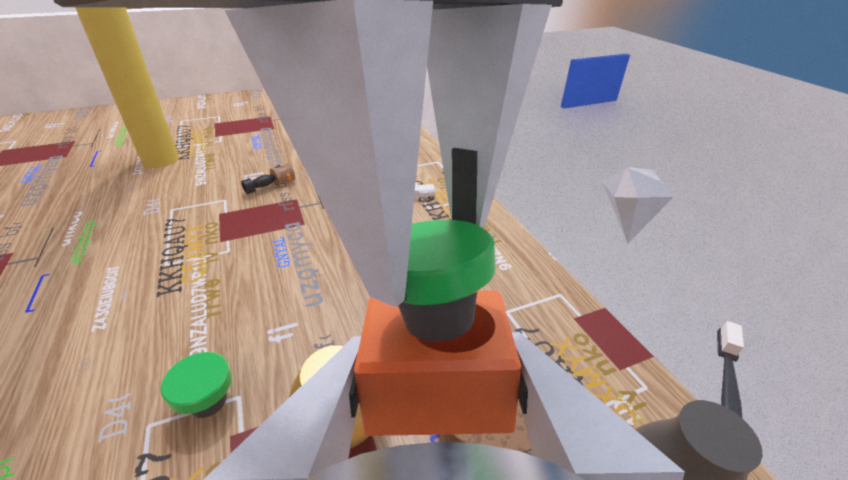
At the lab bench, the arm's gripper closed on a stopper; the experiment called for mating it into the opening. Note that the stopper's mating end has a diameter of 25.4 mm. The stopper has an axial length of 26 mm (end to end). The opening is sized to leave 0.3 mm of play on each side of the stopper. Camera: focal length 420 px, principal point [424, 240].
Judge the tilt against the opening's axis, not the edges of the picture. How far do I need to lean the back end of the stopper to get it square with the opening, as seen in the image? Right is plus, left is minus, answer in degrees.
4°
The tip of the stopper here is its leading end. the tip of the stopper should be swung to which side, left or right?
left
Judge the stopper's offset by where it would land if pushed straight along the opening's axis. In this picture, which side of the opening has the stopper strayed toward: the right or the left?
It has strayed toward the left.
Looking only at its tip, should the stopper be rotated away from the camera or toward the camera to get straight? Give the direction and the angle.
Away from the camera, 3°
